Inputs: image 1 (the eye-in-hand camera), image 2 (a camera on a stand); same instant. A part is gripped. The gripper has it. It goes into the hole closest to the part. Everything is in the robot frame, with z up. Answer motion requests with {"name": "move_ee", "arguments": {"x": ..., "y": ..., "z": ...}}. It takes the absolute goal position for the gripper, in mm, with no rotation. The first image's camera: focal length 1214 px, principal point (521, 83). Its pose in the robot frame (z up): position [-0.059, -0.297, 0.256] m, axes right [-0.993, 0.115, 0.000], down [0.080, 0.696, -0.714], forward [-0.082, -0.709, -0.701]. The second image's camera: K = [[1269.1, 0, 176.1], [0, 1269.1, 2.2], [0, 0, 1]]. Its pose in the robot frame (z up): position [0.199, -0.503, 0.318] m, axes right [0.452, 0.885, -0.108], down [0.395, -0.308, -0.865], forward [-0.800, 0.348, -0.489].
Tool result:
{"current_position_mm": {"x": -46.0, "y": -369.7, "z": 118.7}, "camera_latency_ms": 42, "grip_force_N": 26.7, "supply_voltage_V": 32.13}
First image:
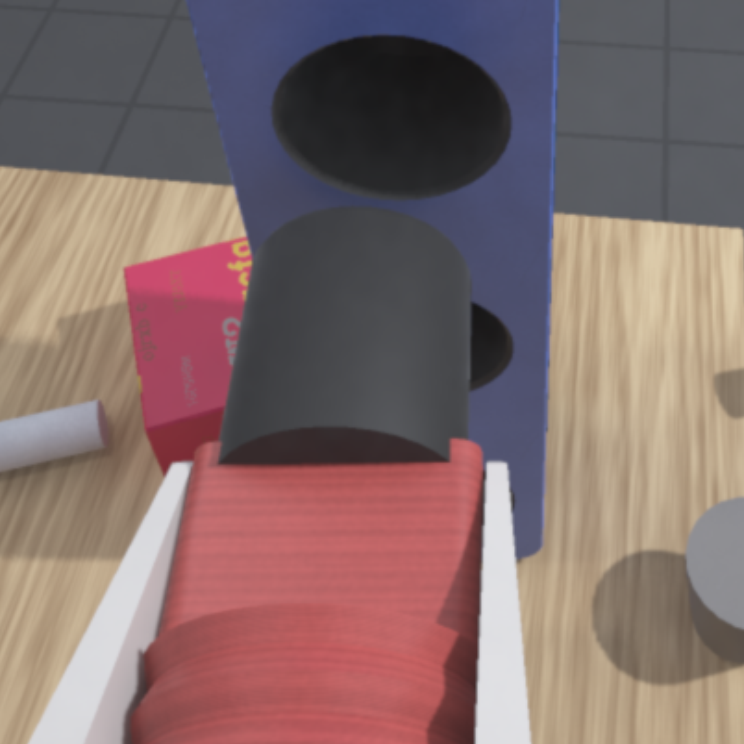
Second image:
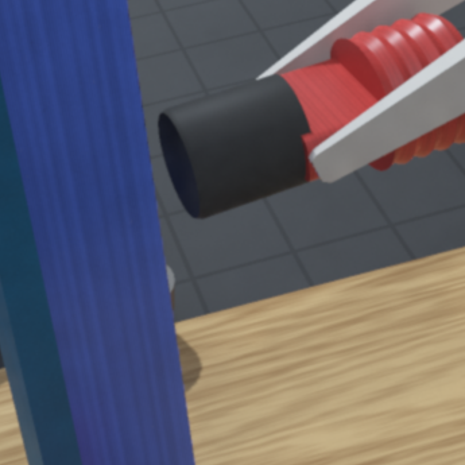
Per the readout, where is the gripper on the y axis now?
-369.7
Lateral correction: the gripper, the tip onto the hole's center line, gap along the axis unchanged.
{"name": "move_ee", "arguments": {"x": -50.5, "y": -369.2, "z": 136.2}}
